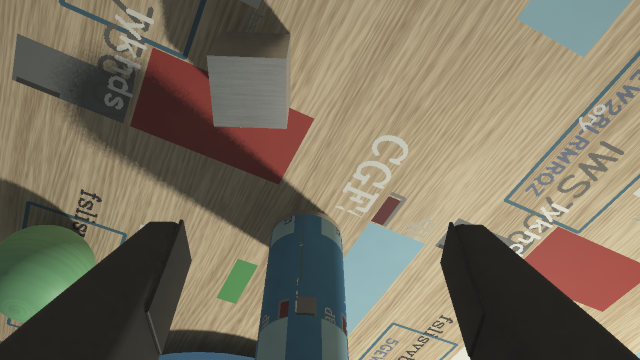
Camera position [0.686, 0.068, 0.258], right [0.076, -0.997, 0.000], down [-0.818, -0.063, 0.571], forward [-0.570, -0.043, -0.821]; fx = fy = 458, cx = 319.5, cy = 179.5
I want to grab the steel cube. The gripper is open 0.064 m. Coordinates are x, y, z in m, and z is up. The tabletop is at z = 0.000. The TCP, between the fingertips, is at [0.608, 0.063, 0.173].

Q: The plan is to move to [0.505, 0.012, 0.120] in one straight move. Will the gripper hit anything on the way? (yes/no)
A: no

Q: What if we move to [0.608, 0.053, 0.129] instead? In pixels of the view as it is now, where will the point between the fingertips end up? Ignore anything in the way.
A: [347, 153]

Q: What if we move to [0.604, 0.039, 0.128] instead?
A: [385, 163]

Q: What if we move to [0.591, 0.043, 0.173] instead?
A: [382, 292]

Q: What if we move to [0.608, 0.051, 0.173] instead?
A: [361, 244]
